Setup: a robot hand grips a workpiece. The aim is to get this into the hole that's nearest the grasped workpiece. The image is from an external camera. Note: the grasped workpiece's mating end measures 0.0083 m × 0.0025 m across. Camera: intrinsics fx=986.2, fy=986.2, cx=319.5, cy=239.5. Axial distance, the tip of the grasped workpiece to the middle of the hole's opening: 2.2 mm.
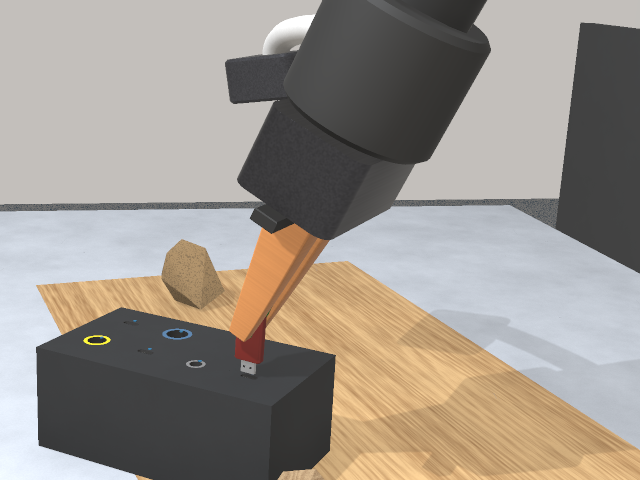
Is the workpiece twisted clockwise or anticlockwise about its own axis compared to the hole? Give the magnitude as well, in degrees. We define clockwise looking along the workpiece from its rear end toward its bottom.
Unclear from this view: somewhere between 20 degrees clockwise and 9 degrees anticlockwise. A closer look or another angle would help.
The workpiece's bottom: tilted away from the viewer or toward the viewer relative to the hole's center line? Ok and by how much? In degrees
1 degree away
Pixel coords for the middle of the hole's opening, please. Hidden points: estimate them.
x=248, y=376
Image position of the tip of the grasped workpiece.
x=248, y=372
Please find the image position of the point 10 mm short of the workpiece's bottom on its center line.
x=249, y=353
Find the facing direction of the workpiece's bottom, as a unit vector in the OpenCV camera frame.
[-0.08, 0.96, 0.28]
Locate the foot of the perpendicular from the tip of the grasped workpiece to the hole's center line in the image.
x=249, y=372
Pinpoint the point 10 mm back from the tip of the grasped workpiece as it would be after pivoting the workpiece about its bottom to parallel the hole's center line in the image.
x=248, y=353
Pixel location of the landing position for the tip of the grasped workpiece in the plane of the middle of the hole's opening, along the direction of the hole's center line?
x=247, y=376
